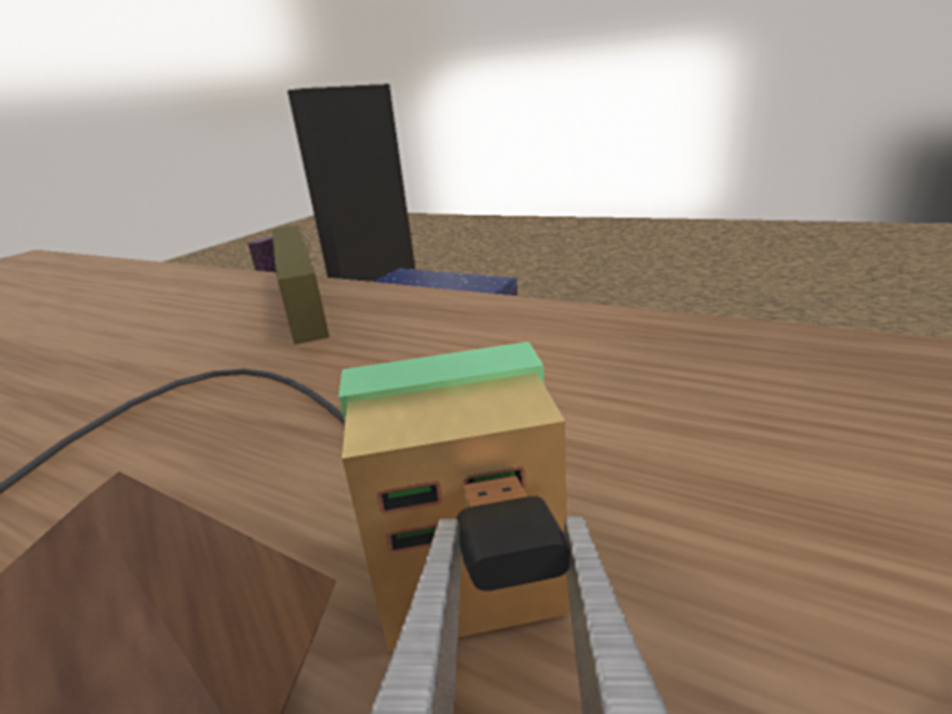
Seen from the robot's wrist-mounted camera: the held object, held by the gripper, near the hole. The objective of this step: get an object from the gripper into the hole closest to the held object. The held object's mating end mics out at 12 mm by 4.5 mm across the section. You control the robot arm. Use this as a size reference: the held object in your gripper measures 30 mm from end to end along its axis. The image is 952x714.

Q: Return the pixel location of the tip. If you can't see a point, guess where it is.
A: (491, 489)

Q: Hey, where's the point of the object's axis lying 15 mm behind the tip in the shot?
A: (504, 523)

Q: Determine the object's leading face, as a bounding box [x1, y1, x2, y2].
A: [463, 475, 518, 503]

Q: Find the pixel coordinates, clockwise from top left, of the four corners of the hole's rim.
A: (467, 478), (521, 468), (522, 486), (469, 495)

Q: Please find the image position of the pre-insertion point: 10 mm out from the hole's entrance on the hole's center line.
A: (504, 511)

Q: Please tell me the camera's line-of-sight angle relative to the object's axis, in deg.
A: 28

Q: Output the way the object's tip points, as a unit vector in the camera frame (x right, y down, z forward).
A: [-0.15, -0.21, 0.97]

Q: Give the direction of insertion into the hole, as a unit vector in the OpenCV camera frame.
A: [-0.16, -0.42, 0.89]

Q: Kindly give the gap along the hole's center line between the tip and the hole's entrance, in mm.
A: 3.4

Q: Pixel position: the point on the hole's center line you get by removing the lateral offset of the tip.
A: (498, 492)

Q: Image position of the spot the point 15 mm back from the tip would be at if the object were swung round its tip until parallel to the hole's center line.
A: (505, 537)

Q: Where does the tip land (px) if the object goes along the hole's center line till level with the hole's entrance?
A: (488, 479)

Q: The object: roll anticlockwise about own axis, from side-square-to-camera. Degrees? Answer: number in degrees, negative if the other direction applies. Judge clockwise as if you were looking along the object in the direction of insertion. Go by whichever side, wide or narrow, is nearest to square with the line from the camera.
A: -13

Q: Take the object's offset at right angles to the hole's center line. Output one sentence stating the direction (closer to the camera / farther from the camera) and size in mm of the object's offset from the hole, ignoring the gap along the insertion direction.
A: The object is 1.3 mm closer to the camera.

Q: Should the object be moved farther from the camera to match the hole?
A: Yes

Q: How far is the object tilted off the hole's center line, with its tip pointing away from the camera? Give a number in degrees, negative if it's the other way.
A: 12

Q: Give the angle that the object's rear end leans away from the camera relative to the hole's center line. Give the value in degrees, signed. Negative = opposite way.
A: -12

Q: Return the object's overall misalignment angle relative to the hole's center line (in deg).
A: 13
